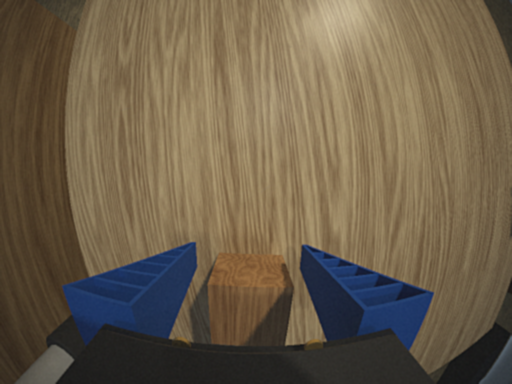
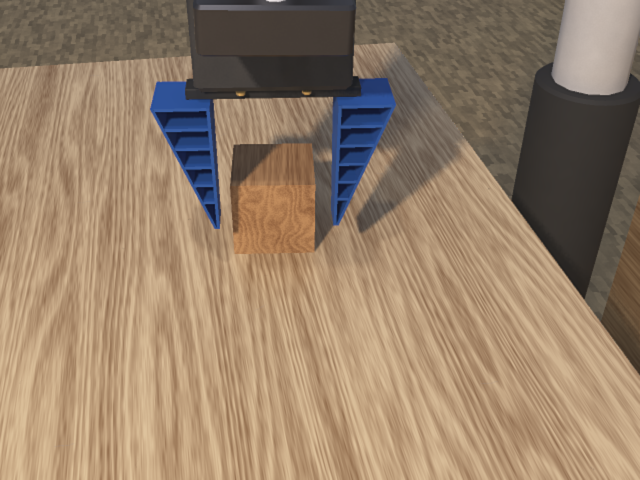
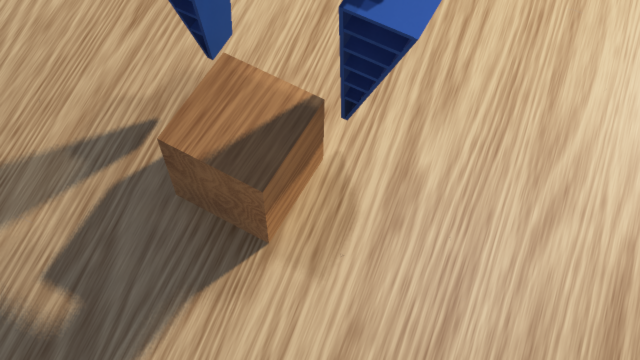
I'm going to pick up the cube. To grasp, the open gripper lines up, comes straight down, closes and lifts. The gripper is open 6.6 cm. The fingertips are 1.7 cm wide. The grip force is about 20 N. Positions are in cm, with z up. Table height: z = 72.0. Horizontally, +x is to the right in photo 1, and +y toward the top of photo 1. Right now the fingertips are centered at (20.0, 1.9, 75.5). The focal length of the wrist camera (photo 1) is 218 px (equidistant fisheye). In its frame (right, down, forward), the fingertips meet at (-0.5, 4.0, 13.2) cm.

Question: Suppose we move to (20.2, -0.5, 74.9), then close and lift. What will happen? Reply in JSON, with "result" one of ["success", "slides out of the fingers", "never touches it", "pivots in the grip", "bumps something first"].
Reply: {"result": "success"}

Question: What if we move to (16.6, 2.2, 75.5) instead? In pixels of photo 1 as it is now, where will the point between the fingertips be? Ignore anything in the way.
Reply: (195, 251)
